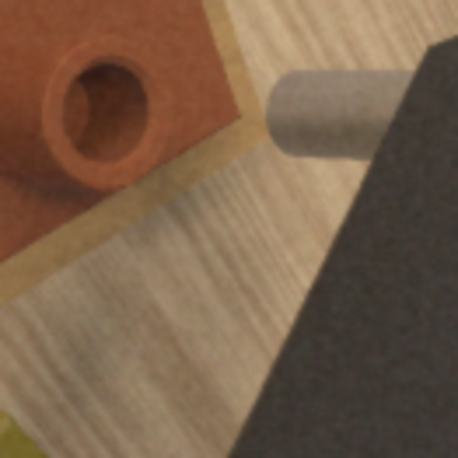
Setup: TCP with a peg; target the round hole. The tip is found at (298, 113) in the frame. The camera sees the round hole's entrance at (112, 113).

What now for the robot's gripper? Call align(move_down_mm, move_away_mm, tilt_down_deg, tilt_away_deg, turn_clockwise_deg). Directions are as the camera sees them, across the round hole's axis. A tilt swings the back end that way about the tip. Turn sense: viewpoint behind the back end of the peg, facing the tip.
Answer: align(0.4, 0.2, 0, 0, 0)
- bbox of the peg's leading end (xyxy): [265, 69, 330, 157]
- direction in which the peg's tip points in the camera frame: [-0.80, 0.02, 0.60]
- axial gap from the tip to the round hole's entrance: 37 mm
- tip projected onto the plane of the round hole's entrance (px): (111, 110)
